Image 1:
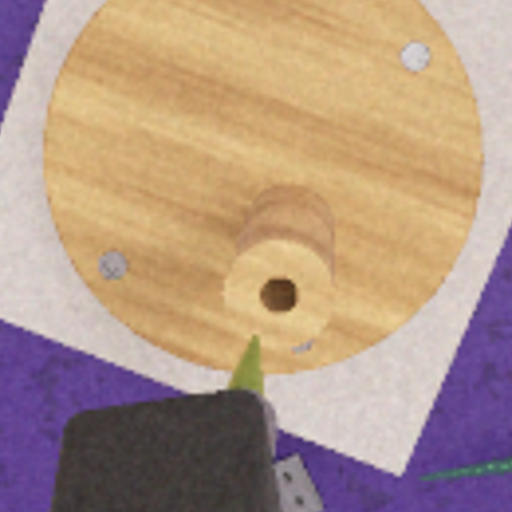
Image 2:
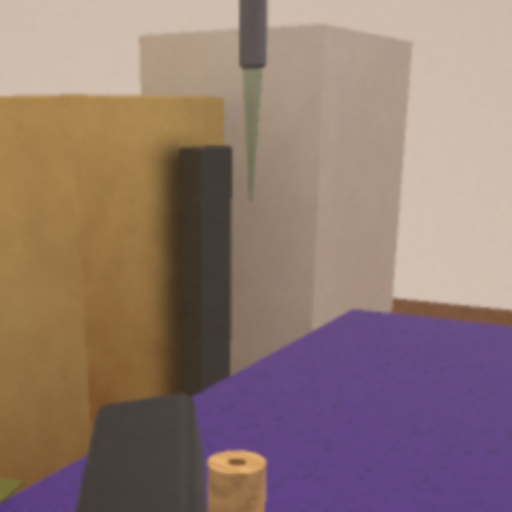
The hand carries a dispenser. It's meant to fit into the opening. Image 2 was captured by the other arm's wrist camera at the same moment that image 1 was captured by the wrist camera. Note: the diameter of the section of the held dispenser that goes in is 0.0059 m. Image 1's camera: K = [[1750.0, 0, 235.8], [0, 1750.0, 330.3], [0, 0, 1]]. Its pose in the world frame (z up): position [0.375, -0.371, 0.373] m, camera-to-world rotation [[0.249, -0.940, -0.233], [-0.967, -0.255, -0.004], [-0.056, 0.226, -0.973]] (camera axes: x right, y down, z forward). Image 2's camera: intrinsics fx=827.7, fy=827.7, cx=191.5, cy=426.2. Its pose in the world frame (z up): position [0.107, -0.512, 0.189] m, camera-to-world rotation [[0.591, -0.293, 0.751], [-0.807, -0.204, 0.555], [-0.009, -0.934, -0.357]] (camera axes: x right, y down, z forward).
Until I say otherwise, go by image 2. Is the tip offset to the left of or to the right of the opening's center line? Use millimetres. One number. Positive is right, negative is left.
3.2
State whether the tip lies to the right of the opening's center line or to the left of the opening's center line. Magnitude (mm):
3.2 mm right
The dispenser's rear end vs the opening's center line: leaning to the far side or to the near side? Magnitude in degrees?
0 degrees
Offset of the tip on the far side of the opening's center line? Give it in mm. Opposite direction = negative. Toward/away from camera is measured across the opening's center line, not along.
11.0
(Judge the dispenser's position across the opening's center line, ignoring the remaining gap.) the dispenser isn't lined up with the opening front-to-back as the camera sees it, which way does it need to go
forward, toward the camera
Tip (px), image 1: (255, 339)
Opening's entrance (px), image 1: (278, 295)
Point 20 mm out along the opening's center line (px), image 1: (274, 321)
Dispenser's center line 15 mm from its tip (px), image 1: (249, 369)
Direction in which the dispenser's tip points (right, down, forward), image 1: [0.06, -0.23, 0.97]
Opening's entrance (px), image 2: (236, 462)
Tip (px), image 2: (250, 201)
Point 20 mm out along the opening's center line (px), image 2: (237, 403)
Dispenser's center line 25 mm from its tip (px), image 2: (251, 113)
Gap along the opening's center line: 80.7 mm
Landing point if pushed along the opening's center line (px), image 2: (246, 449)
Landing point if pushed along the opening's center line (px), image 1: (277, 228)
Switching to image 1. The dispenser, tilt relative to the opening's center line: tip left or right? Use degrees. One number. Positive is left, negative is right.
0
